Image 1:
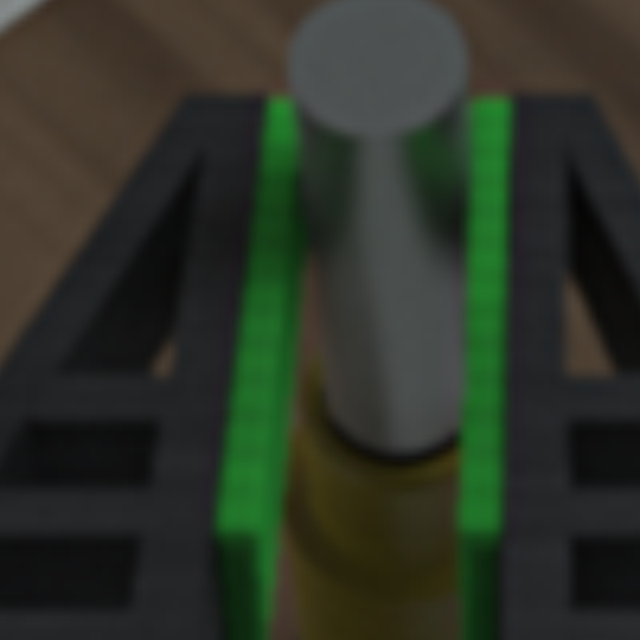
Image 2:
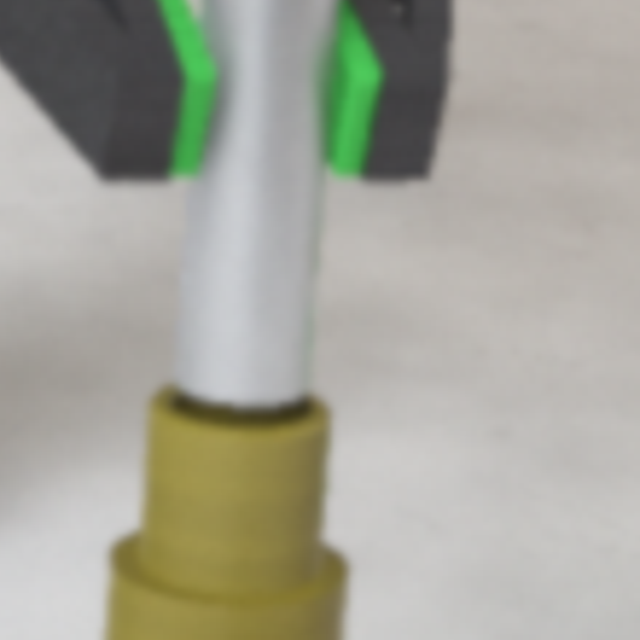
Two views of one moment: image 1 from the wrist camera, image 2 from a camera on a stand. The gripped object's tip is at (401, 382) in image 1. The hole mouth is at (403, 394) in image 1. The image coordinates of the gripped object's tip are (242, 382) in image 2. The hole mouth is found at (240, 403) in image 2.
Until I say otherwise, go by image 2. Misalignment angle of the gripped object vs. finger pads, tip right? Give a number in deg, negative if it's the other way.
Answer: 0
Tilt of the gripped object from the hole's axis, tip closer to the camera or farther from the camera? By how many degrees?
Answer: 0°
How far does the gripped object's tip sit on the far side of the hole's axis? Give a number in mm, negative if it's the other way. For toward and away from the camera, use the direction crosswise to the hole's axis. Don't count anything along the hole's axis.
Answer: +0.1
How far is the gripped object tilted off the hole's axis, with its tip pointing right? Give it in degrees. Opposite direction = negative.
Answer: 0
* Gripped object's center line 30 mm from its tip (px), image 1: (380, 100)
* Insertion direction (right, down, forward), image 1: [0.00, 0.60, 0.80]
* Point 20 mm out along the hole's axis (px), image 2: (260, 118)
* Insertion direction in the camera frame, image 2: [-0.07, 0.98, 0.19]
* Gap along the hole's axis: 1.5 mm
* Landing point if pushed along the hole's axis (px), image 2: (241, 403)
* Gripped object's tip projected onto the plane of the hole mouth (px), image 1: (402, 395)
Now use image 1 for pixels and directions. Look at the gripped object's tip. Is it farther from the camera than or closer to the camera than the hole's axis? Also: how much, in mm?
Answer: 0.0 mm
